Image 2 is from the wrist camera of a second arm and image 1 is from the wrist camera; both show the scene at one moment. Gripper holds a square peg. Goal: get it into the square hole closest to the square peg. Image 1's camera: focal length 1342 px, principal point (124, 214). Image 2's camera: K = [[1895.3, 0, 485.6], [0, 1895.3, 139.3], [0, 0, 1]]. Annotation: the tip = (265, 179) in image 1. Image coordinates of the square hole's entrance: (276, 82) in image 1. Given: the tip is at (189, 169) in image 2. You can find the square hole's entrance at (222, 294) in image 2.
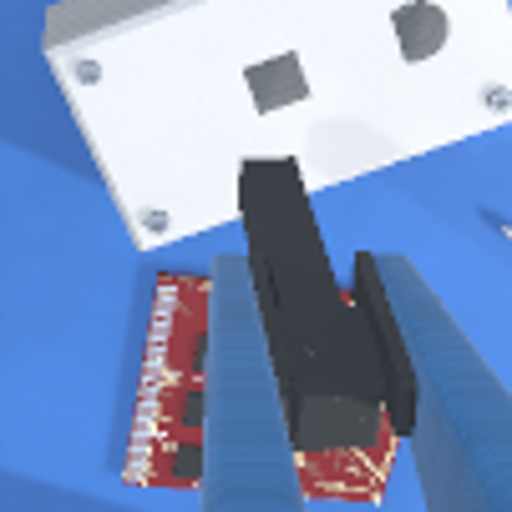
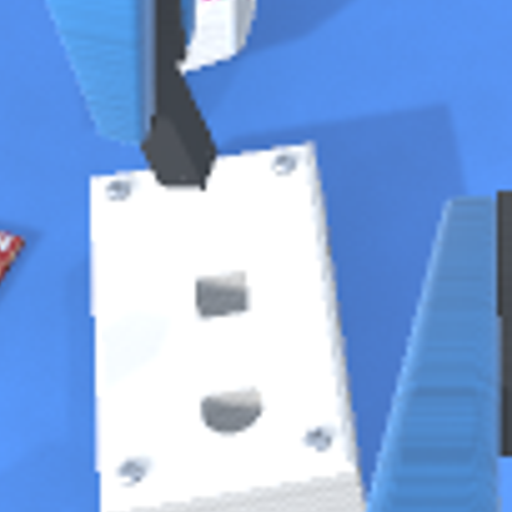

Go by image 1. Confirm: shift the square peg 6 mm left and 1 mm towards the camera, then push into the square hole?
Not yet. That move goes the wrong way. Swing the square peg's rear end 7° towards the camera, pivoting on its tip. Roll it 22° counterclockwise, as seen from its rear end. Move the square peg 6 mm right and 1 mm towards the camera. Then guide it straight in.

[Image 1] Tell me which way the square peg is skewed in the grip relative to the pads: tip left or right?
Left
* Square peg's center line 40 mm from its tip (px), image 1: (322, 372)
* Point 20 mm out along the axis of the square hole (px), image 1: (295, 140)
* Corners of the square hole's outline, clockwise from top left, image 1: (241, 69), (294, 49), (311, 96), (259, 115)
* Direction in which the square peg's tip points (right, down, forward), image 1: [-0.09, -0.60, 0.79]
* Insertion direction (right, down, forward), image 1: [-0.04, -0.51, 0.86]
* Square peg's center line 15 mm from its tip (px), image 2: (161, 111)
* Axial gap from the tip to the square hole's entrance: 28 mm
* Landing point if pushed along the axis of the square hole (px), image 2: (217, 269)
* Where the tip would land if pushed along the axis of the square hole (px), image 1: (244, 97)
